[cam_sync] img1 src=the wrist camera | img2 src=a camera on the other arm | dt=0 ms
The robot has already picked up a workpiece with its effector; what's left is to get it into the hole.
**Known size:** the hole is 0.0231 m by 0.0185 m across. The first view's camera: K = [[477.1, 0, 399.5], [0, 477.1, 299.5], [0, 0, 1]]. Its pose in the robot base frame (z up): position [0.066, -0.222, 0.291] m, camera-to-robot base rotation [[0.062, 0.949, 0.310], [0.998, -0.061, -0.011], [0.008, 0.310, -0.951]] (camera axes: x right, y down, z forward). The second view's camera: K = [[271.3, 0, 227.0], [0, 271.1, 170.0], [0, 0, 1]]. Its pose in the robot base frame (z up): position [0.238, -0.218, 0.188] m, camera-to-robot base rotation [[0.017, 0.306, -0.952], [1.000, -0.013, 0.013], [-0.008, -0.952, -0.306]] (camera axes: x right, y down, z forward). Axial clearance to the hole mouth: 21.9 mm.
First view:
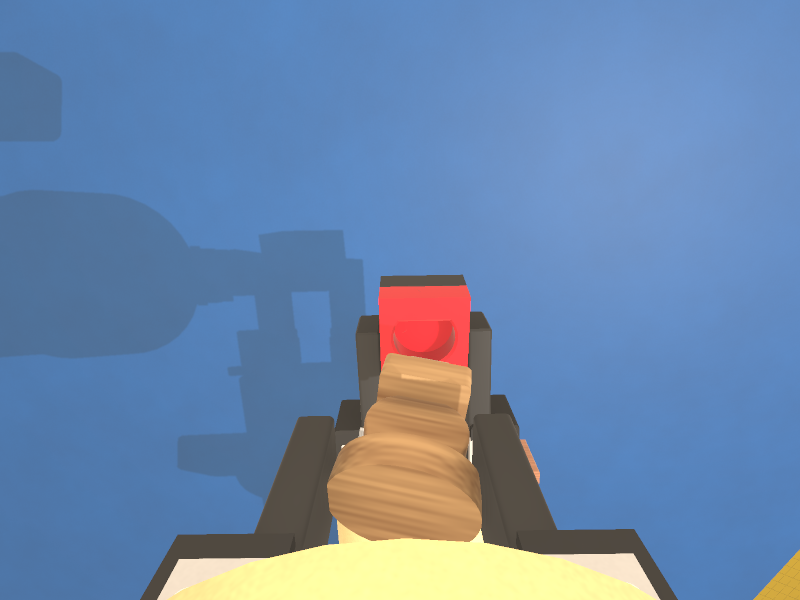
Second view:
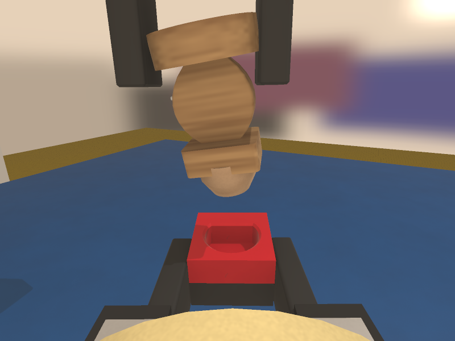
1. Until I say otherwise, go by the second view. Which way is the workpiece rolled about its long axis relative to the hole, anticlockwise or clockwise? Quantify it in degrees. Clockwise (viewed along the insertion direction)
Clockwise, 8°
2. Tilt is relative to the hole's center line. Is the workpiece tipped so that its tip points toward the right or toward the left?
Its tip points toward the right.
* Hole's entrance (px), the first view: [424, 338]
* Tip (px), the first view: [428, 369]
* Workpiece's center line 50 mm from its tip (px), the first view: [406, 483]
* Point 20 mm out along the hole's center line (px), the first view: [427, 367]
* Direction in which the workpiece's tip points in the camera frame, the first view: [0.15, -0.40, 0.90]
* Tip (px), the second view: [231, 187]
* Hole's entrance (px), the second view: [231, 233]
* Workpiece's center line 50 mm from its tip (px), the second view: [205, 51]
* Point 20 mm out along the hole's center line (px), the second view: [231, 191]
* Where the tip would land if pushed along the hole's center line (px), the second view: [232, 233]
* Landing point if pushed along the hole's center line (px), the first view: [424, 338]
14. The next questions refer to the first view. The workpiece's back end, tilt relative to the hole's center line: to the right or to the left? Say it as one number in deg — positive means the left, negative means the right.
+9
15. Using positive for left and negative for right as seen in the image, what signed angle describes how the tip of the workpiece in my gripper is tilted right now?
-9°
